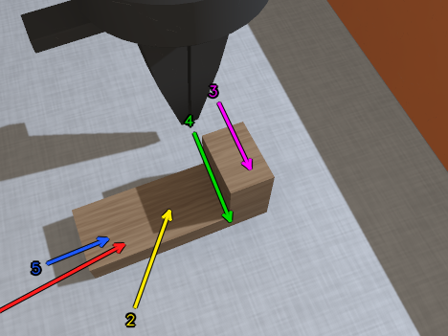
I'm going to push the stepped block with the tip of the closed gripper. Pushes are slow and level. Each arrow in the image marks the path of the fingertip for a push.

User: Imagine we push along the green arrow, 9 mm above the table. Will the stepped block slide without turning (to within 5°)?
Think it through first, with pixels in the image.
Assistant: The push goes from (194, 133) to (230, 220).
In the image, it goes mostly down.
The center of mass is at (192, 197).
The push's line passes right of the center of mass.
Pushing down, right of the center of mass, turns it clockwise.
Answer: No
